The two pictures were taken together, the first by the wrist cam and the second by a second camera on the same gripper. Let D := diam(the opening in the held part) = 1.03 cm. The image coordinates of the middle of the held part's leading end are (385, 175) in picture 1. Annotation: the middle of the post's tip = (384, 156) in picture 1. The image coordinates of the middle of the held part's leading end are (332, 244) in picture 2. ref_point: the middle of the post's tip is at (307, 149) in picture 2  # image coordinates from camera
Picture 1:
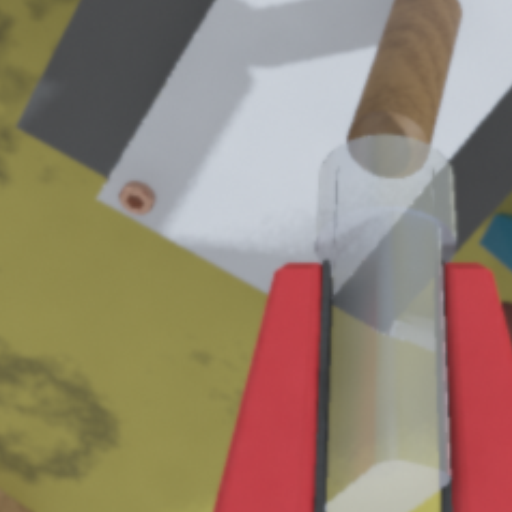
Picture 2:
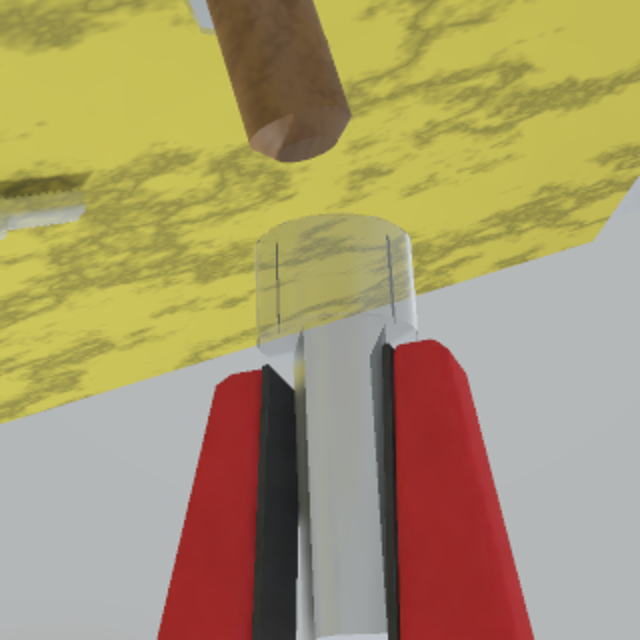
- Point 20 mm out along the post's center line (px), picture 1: (347, 281)
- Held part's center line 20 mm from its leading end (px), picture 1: (385, 348)
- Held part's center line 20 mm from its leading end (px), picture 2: (344, 469)
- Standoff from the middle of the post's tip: 8 mm
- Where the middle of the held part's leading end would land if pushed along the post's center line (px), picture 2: (307, 164)
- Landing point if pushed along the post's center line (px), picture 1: (398, 130)
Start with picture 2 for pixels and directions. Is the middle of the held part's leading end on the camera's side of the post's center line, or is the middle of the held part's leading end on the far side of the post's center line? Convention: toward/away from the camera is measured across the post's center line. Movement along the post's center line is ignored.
Far side
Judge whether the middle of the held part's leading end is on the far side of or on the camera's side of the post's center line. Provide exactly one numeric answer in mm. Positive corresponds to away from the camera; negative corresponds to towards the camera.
4
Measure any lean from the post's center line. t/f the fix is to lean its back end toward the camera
false
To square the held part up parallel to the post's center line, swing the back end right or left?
Right
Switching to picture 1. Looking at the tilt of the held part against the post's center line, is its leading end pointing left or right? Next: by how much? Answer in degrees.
13° left
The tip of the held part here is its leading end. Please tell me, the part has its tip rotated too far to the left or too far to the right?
Too far to the left.
